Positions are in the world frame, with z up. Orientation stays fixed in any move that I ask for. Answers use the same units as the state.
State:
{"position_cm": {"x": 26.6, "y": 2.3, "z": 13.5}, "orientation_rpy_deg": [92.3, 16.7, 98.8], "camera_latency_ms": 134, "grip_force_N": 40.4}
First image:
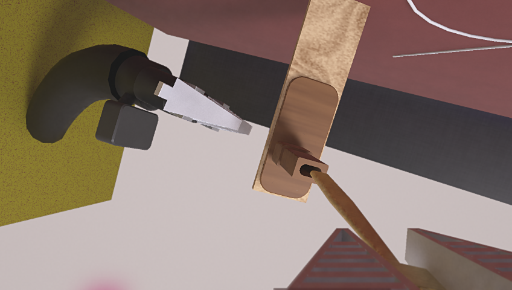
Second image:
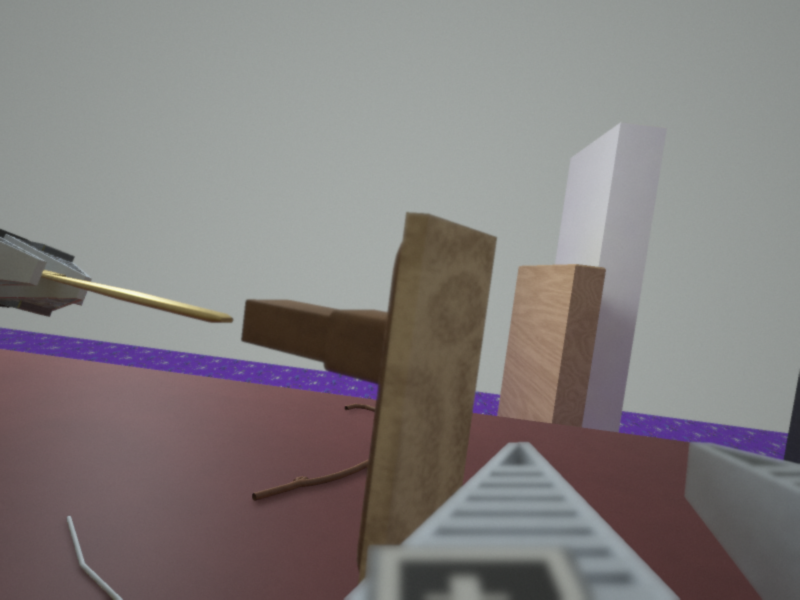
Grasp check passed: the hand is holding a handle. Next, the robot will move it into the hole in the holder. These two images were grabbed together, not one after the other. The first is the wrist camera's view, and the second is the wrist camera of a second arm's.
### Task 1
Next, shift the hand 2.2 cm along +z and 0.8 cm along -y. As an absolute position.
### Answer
{"x": 26.6, "y": 1.5, "z": 15.7}
